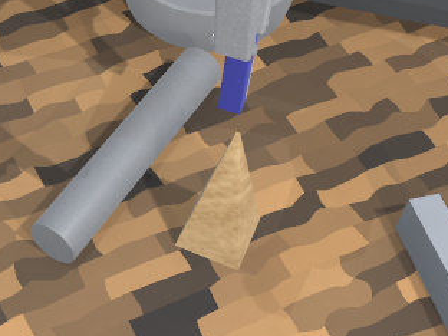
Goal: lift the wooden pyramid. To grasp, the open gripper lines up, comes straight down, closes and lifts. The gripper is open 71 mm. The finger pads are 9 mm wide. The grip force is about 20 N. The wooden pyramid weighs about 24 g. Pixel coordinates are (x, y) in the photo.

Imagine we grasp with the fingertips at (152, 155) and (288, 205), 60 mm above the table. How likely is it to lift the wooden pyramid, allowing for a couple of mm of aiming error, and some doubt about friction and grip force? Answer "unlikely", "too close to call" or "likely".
too close to call
